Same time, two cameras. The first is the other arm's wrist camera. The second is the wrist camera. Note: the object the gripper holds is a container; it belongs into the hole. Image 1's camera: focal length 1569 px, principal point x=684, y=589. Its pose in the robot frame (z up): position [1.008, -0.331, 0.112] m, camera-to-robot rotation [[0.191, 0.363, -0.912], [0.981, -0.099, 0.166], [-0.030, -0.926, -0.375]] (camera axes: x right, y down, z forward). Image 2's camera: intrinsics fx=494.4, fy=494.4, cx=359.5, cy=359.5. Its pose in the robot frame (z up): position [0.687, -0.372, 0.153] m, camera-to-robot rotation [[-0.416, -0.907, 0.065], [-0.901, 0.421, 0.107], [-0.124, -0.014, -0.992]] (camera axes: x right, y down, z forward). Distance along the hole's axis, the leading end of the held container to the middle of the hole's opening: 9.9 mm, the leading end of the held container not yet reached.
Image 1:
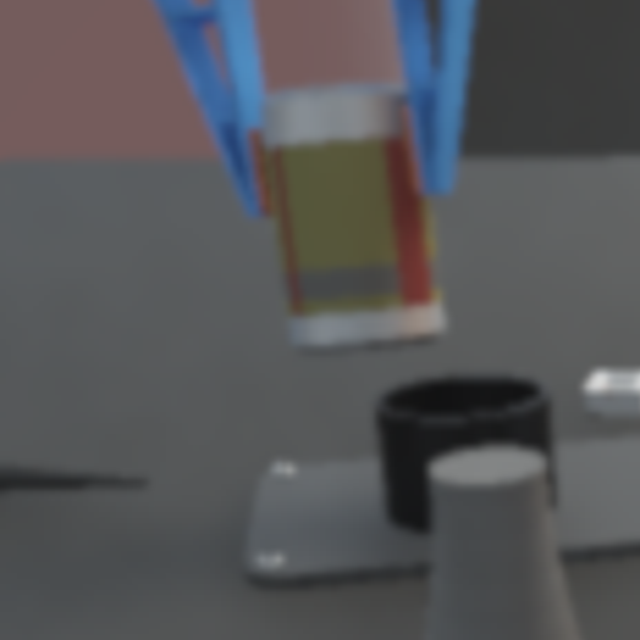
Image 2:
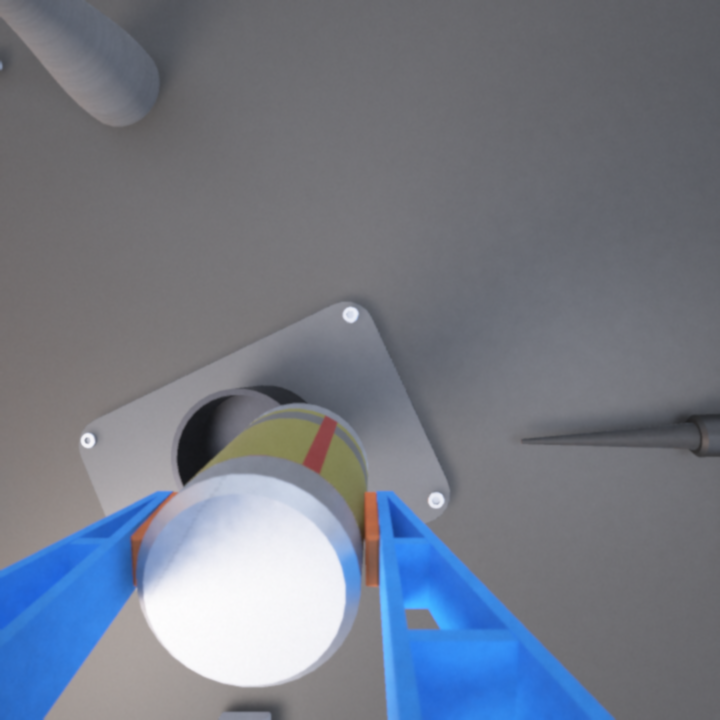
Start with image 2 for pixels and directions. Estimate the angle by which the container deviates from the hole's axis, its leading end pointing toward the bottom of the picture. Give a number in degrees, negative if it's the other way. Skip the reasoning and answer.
-8
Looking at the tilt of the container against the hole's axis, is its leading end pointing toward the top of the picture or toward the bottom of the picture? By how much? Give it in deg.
8° up
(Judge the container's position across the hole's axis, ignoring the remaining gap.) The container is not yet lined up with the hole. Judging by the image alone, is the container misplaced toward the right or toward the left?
Toward the right
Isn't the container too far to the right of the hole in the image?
Yes
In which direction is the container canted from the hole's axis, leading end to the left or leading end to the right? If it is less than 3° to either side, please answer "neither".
left
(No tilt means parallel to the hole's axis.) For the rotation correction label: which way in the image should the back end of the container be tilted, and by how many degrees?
Left, 5°
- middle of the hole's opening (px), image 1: x=462, y=395
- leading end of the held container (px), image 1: x=369, y=345
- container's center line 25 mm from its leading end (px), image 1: x=354, y=222
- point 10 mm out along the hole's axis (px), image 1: x=458, y=347
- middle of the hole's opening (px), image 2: x=237, y=458
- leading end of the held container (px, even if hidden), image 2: x=301, y=467
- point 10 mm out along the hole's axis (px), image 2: x=221, y=466
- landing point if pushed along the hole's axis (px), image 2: x=311, y=459
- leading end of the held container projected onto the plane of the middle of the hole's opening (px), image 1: x=374, y=392
